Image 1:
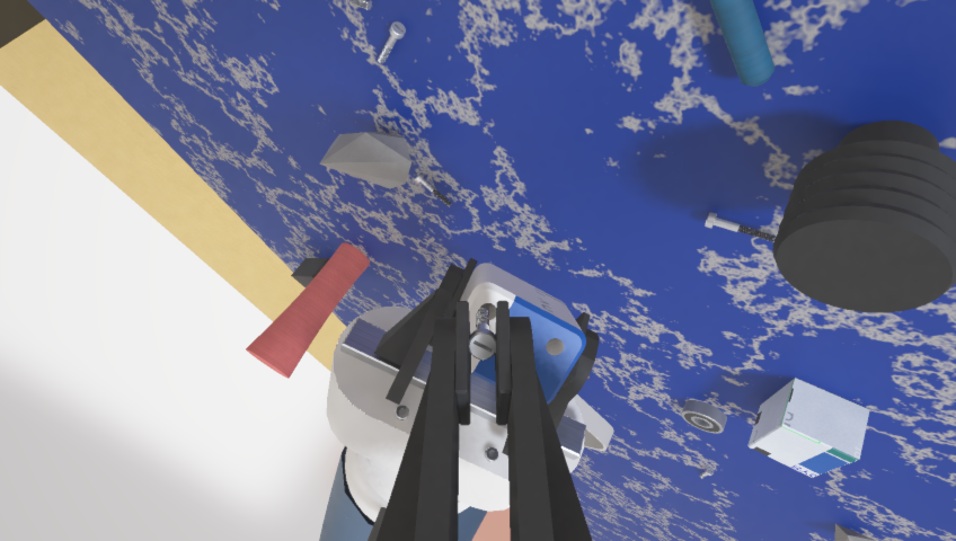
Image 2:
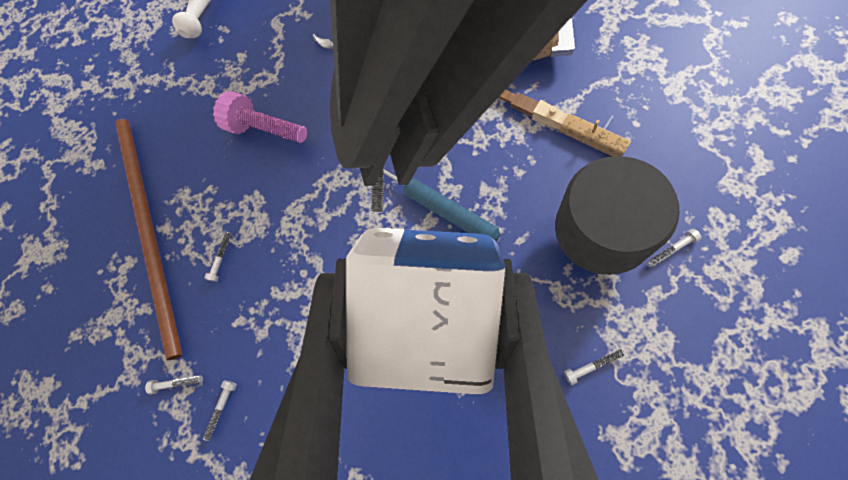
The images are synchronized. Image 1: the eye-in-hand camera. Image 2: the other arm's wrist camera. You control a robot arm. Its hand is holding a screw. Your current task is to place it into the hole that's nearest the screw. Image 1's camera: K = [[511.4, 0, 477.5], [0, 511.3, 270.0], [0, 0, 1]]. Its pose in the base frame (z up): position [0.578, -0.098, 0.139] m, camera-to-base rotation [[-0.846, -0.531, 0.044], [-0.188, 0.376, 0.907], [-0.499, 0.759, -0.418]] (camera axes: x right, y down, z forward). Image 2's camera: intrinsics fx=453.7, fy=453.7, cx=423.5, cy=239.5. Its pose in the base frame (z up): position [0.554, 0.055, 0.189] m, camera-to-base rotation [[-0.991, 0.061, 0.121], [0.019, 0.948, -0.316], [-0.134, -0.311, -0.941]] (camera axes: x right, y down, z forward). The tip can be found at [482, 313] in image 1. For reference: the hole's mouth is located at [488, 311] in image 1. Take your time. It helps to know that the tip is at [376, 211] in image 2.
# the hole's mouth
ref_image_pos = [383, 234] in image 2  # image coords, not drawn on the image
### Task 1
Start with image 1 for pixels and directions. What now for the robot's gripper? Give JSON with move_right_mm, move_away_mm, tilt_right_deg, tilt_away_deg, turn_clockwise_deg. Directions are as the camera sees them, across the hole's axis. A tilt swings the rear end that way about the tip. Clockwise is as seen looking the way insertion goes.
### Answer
{"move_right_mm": 1.3, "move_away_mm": 1.1, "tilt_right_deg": 0, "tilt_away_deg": 0, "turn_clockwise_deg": 0}
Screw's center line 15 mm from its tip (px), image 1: [482, 333]
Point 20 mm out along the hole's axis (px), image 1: [489, 337]
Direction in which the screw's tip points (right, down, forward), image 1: [0.01, -0.19, 0.98]
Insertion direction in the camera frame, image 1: [0.01, -0.19, 0.98]
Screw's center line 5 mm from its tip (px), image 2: [377, 189]
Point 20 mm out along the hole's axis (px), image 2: [385, 145]
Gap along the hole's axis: 0.53 cm
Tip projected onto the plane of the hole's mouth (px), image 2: [376, 233]
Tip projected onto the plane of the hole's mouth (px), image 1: [482, 307]
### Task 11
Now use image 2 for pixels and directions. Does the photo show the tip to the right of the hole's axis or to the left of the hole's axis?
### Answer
Left
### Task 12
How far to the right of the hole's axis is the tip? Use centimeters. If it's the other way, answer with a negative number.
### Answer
-0.16
